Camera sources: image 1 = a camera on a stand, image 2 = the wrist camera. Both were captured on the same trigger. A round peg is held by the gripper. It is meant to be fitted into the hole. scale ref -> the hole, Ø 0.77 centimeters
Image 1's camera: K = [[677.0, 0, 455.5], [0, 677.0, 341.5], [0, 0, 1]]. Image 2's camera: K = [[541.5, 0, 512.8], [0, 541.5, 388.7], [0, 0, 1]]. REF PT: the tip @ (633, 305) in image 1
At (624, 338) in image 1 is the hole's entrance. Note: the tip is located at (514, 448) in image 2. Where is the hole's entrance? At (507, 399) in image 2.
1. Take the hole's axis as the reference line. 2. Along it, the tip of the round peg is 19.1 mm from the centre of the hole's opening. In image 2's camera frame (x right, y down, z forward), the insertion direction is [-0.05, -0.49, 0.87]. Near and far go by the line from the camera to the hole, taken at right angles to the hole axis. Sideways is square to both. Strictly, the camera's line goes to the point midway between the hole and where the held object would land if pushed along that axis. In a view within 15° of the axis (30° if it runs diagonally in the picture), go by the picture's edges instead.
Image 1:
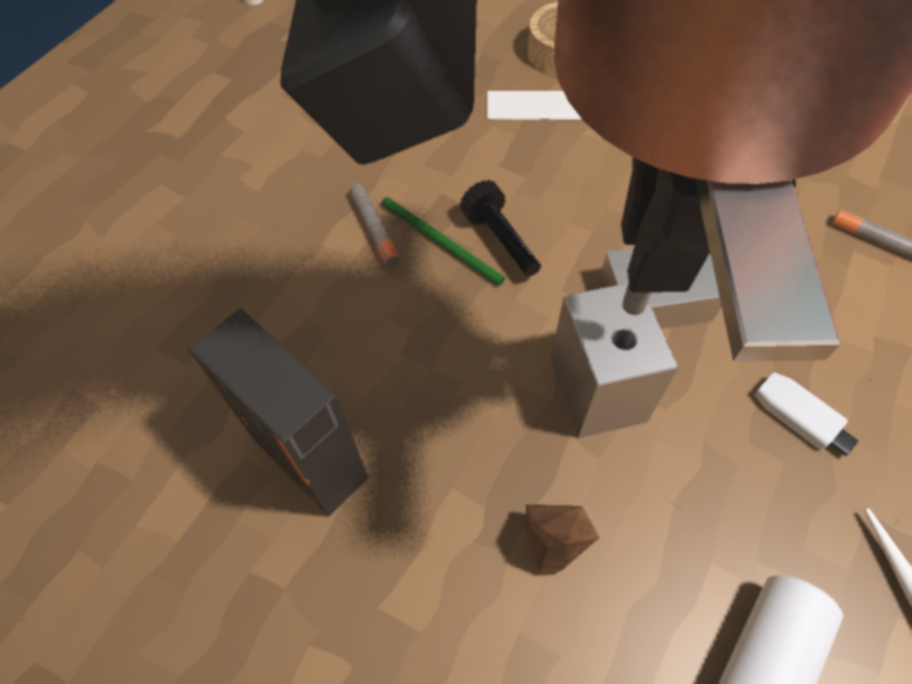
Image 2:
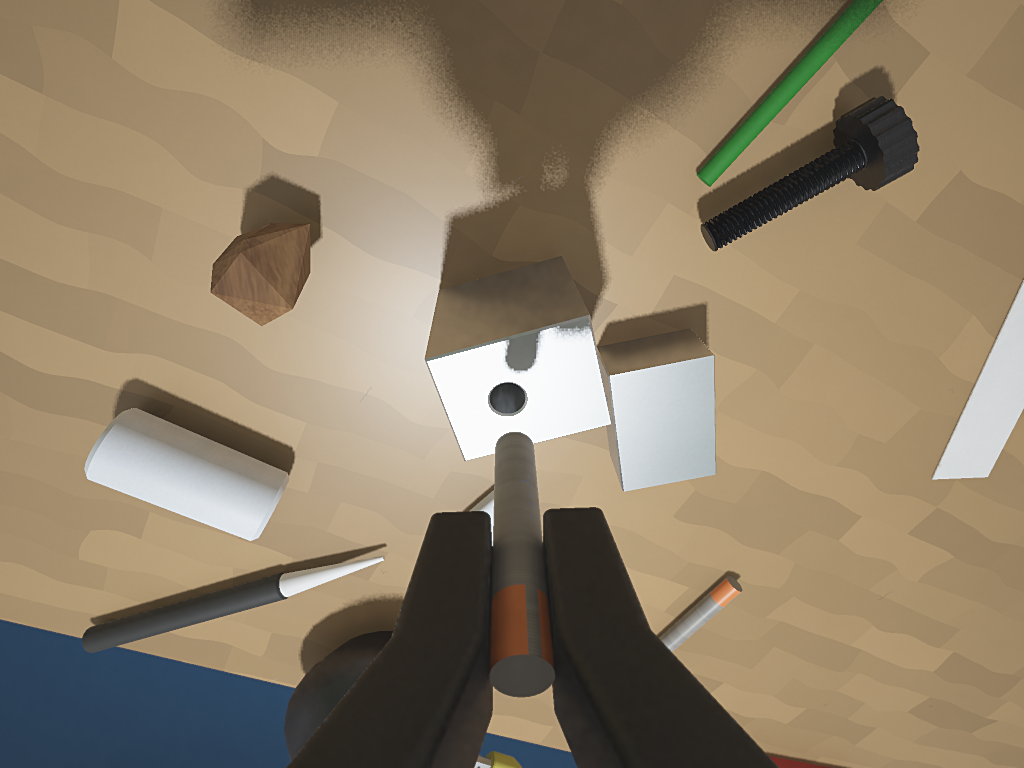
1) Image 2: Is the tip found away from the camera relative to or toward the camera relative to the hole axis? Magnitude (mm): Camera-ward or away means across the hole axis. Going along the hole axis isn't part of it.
Toward, 1 mm

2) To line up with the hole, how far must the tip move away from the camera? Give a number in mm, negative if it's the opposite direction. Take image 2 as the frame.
1

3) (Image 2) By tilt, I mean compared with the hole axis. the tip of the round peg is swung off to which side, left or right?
right

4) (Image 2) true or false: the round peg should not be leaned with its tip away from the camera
true

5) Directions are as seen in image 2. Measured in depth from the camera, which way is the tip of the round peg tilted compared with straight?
Away from the camera
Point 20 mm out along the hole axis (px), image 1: (637, 304)
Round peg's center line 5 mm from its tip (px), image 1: (636, 296)
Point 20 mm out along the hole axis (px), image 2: (512, 455)
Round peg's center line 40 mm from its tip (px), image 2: (520, 638)
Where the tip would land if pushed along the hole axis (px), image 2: (509, 395)
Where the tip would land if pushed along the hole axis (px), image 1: (621, 337)
